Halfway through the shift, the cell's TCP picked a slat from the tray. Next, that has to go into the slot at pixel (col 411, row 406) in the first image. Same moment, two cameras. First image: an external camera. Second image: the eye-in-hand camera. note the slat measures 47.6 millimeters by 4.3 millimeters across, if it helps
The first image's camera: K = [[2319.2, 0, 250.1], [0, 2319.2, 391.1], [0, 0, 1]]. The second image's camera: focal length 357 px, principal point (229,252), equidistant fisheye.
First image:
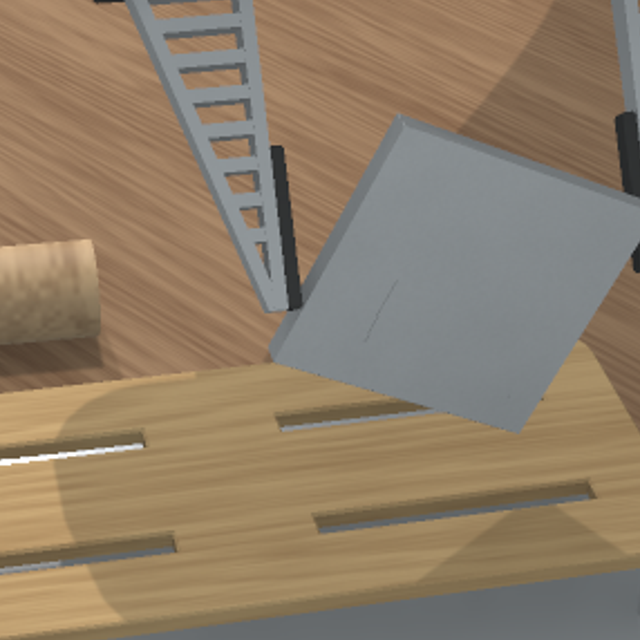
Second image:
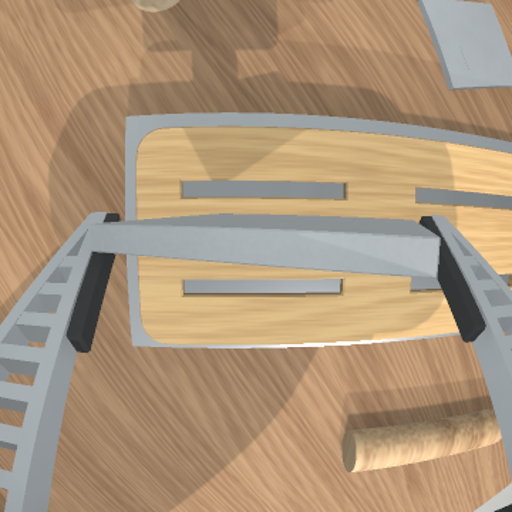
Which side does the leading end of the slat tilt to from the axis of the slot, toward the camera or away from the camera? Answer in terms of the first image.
toward

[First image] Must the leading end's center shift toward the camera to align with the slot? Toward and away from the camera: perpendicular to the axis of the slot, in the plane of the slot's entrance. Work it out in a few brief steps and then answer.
The first image: leading end at (395,392), slot at (411,406)
The second image: leading end at (311,224), slot at (264,287)
Let g be the gap along the axis, d the offset away from the first image's camera, and s the offset to the right in the first image
s ≈ -2.9 mm
In the first image it looks 2.1 mm out along the axis: 0.81 g + 0.59 d = 2.1
In the second image it looks 16.2 mm across the axis (right is positive): -0.65 d - 0.76 s = 16.2
Solving: g = 18.3 mm, d = -21.5 mm
Final answer: no

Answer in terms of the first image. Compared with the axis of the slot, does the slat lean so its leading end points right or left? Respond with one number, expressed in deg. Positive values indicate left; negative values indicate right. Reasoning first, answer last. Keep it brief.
Leading end at (395,392)
30 mm back along its center line: (482,245)
If it were straight, that would be at (405,238)
The difference has a component of 77.9 px right
At about 6.32 px/mm, that's 77.9 / 6.32 = 12.3 mm
Its back end leans asin(12.3 / 30) = 24° that way, so its leading end points left
Final answer: 24
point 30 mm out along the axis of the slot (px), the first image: (421,263)
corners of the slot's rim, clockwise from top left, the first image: (276,413), (536,383), (544,398), (282,429)
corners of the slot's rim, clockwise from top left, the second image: (182,279), (343,279), (342,294), (183,295)
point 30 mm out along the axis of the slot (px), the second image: (278,320)
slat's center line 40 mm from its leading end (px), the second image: (246,240)
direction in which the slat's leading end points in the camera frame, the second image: [0.43, -0.13, 0.89]
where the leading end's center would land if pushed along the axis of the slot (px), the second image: (297,220)
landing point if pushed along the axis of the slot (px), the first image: (390,479)

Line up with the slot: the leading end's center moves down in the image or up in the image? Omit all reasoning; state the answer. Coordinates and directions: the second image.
down

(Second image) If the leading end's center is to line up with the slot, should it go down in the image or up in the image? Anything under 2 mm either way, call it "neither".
down
